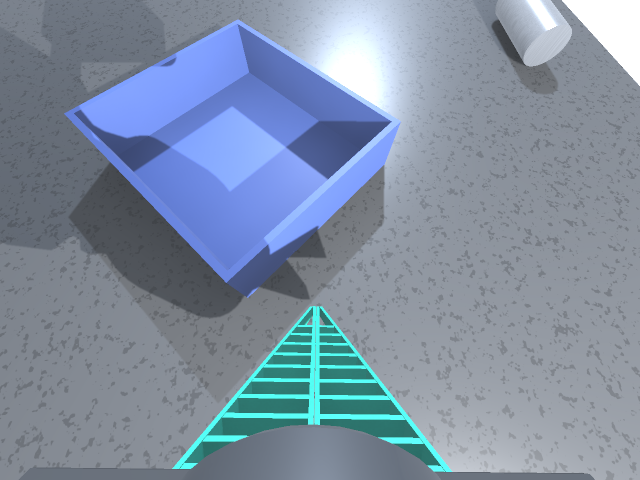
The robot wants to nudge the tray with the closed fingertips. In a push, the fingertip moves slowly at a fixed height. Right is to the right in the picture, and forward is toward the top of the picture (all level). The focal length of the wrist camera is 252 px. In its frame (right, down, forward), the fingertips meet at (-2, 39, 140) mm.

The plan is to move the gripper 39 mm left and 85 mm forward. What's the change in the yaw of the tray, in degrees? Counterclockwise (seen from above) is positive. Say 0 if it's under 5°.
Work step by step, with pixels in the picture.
The push goes from (316, 310) to (259, 182).
In the picture, it goes mostly up.
The center of mass is at (245, 149).
The push's line passes through the center of mass.
Pushing up, through the center of mass, slides it with almost no turn.
Answer: 0

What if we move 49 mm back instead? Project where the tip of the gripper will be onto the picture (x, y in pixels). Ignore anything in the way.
(315, 414)

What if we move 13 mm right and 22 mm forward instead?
(337, 272)

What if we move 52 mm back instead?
(315, 422)

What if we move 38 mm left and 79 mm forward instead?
(259, 189)

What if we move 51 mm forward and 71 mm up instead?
(317, 144)
